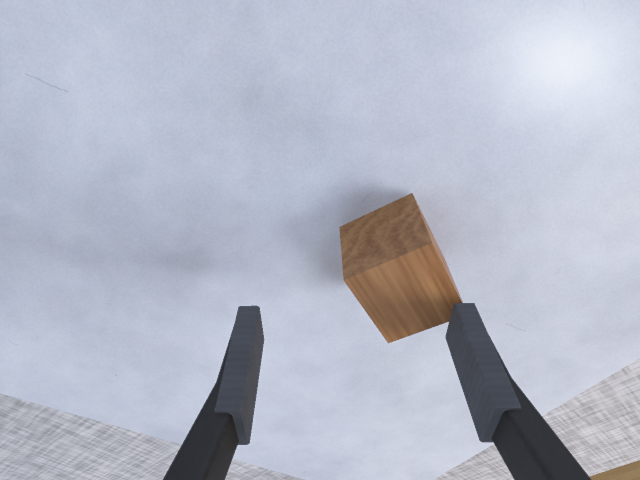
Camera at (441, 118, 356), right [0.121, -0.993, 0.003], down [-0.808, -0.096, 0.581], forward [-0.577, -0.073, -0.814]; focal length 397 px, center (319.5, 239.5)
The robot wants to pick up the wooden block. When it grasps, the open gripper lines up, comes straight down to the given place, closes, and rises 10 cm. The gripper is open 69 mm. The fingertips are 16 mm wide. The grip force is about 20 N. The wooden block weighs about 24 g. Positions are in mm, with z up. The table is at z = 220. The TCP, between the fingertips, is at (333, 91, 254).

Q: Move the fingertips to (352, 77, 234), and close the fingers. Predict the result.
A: It's held firmly, and lifts cleanly.
